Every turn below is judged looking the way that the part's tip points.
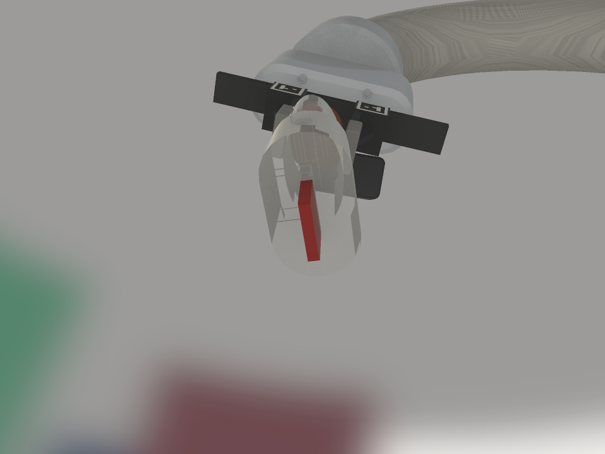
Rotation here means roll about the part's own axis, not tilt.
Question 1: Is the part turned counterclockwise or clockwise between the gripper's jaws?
clockwise
